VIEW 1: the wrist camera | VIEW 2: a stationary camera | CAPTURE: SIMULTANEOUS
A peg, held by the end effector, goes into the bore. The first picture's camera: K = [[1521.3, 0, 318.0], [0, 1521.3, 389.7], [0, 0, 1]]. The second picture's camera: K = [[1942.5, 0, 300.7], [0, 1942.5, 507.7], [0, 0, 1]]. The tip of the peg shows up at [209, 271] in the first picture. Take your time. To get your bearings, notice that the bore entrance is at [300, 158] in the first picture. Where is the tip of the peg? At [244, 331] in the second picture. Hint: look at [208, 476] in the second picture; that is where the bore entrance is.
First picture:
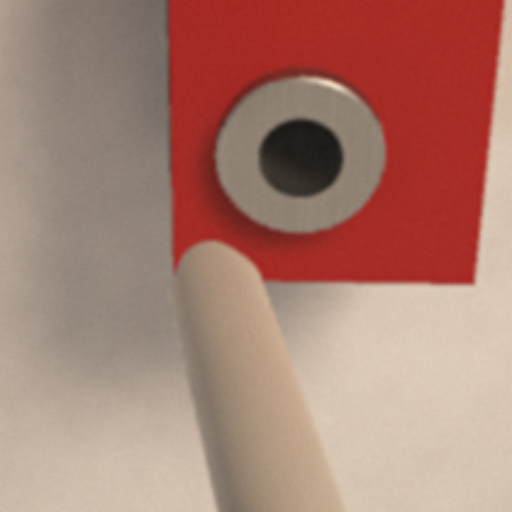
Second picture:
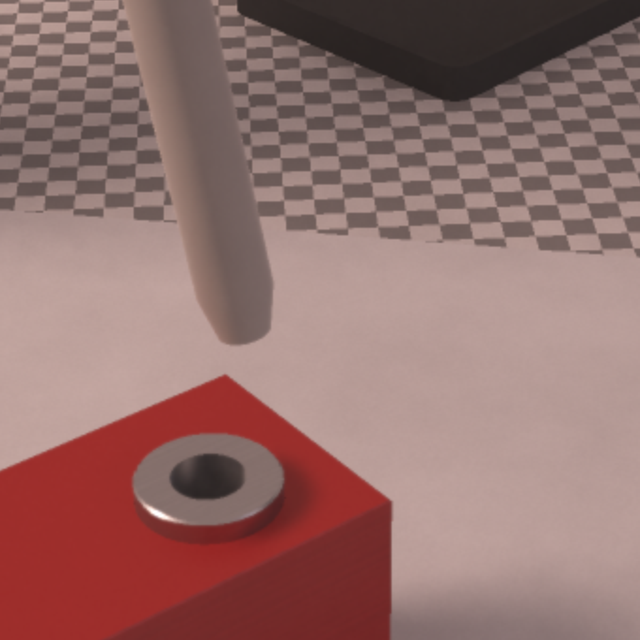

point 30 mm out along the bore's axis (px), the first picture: [305, 250]
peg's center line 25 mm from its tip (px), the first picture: [234, 353]
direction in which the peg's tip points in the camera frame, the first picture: [-0.18, -0.46, 0.87]
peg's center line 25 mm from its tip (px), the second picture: [210, 186]
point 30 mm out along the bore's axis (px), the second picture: [198, 328]
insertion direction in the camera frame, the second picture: [0.02, 0.79, 0.62]
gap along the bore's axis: 36 mm
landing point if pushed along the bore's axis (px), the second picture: [252, 512]
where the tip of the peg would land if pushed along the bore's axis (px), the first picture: [216, 157]

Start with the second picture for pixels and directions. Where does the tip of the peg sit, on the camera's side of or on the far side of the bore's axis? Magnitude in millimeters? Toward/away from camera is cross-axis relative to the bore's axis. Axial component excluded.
11 mm to the camera's side

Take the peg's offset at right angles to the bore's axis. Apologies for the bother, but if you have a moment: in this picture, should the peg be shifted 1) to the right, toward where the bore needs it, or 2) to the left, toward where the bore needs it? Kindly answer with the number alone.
2

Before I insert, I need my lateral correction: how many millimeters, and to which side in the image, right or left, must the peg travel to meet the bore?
7 mm, left

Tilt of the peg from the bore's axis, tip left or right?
right

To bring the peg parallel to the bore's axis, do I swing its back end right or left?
right

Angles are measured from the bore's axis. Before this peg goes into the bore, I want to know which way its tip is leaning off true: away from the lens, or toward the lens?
Toward the lens

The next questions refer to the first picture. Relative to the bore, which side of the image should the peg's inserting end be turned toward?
Right

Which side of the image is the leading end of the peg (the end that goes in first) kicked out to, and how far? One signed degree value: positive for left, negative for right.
8.2°

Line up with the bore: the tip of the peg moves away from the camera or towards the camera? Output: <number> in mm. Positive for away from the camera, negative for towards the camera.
0

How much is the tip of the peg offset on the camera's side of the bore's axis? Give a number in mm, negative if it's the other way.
0
